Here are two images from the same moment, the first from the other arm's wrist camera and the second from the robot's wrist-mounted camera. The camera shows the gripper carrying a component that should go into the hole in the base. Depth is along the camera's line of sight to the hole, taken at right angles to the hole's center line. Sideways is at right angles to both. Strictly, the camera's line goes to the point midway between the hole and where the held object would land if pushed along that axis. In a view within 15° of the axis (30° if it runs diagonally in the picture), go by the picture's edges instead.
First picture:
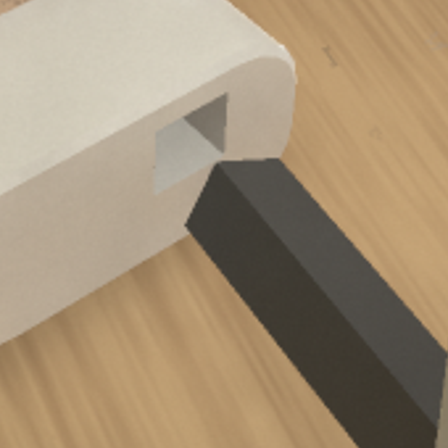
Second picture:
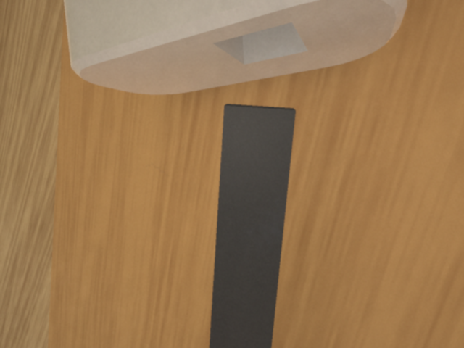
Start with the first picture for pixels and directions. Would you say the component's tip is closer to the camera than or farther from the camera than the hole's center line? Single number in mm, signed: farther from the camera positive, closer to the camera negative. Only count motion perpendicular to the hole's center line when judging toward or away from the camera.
-1.0
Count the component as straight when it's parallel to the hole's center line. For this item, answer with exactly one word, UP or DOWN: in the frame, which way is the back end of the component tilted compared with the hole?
DOWN
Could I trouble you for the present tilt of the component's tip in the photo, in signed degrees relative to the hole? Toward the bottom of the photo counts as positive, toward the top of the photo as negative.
-7°
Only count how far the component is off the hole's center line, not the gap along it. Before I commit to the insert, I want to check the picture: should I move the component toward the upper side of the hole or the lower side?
Move it toward the upper side in the picture.
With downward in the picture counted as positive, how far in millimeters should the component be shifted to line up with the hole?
-0.9 mm
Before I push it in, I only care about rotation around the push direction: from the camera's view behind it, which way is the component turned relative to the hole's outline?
Clockwise
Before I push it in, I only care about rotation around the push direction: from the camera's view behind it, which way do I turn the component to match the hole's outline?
Counterclockwise
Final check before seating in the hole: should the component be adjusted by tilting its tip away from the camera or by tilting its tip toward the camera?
It should be adjusted by tilting its tip 4° toward the camera.
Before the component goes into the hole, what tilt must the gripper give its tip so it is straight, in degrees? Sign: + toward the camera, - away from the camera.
+4°
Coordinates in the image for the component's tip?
(230, 190)
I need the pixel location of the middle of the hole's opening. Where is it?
(190, 144)
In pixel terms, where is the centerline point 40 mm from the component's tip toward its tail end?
(417, 417)
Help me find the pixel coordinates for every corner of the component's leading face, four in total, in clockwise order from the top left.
(214, 159), (277, 156), (245, 218), (183, 224)
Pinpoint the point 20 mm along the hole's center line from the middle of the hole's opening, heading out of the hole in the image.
(291, 235)
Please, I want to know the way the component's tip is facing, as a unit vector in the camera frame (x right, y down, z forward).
[-0.52, -0.63, 0.58]
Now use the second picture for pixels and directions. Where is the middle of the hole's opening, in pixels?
(263, 47)
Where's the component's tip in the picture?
(257, 108)
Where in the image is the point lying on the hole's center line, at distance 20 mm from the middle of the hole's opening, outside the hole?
(268, 170)
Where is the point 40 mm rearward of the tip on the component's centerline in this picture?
(240, 325)
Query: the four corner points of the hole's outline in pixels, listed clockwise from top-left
(212, 43), (291, 22), (308, 50), (244, 64)
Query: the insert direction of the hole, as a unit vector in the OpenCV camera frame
[-0.06, -0.99, -0.09]
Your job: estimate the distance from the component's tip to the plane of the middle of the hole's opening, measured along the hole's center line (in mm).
9.7 mm
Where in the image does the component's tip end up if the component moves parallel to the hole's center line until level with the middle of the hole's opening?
(254, 48)
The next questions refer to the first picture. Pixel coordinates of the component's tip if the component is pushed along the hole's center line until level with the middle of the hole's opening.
(182, 146)
